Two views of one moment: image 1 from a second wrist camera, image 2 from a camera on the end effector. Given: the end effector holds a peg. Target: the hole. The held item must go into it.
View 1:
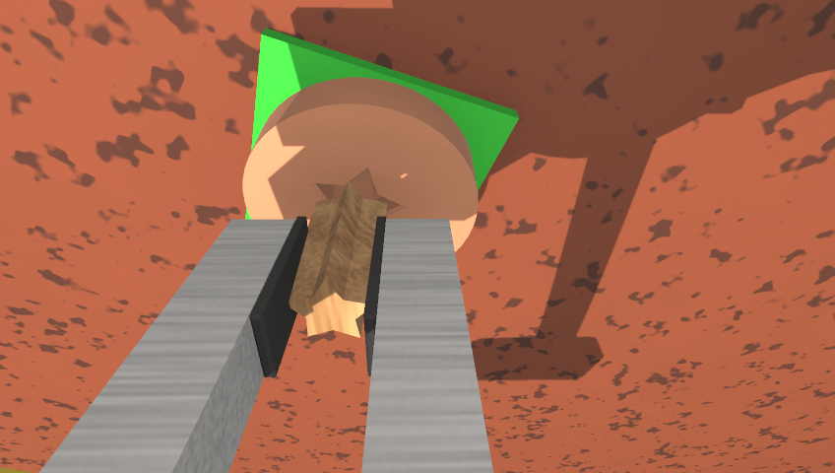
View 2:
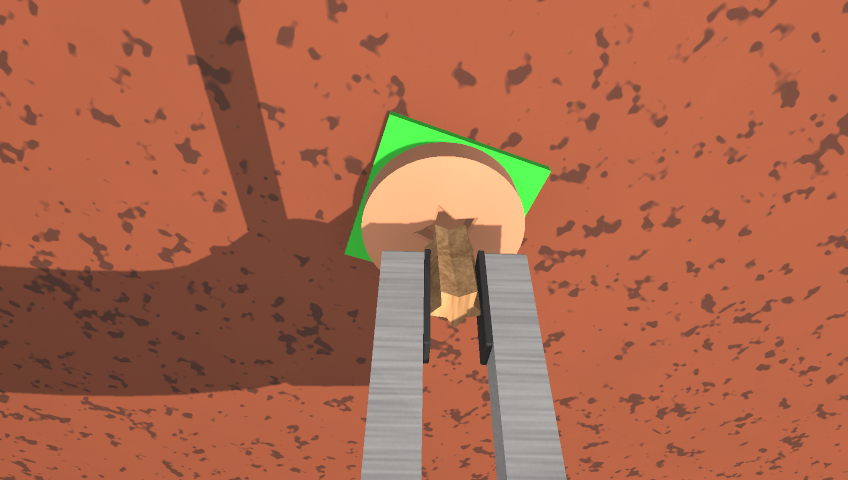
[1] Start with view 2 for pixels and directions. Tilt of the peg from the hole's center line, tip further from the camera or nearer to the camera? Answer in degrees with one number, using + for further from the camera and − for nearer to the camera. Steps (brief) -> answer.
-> Tip at [448, 241]
30 mm back along its center line: [457, 307]
If it were straight, that would be at [455, 301]
The difference has a component of 6.9 px further from the camera
At about 2.63 px/mm, that's 6.9 / 2.63 = 2.6 mm
Its back end leans asin(2.6 / 30) = 5° that way, so its tip points nearer to the camera
So: -5

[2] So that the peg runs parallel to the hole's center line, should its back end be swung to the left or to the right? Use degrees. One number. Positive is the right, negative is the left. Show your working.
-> Tip at [448, 241]
30 mm back along its center line: [457, 307]
If it were straight, that would be at [455, 301]
The difference has a component of 1.3 px to the right
At about 3.55 px/mm, that's 1.3 / 3.55 = 0.4 mm
Its back end leans asin(0.4 / 30) = 1° that way, so its tip points to the left
So: -1

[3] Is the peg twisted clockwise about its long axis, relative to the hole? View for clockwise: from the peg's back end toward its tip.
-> No

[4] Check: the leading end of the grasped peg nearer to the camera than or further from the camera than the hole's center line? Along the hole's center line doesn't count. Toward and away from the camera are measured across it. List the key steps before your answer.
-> View 2: tip at [448, 241], hole at [447, 234]
View 1: tip at [352, 211], hole at [355, 206]
Let g be the gap along the axis, d the offset away from view 2's camera, and s the offset to the right in view 2
s ≈ 0.1 mm
In view 2 it looks 2.2 mm out along the axis: 0.56 g + 0.83 d = 2.2
In view 1 it looks 1.1 mm out along the axis: 0.67 g - 0.7 d + 0.25 s = 1.1
Solving: g = 2.6 mm, d = 0.9 mm
So: Further
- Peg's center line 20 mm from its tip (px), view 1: [339, 272]
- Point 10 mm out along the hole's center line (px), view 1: [350, 236]
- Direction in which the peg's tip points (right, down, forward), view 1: [0.02, -0.65, 0.76]
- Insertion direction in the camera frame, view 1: [0.00, -0.71, 0.70]
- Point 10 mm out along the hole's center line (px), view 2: [449, 251]
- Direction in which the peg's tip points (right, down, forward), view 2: [-0.03, -0.63, 0.78]
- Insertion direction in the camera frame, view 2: [-0.01, -0.56, 0.83]
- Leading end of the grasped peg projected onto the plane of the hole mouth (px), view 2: [448, 236]
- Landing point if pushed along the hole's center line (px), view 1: [353, 204]
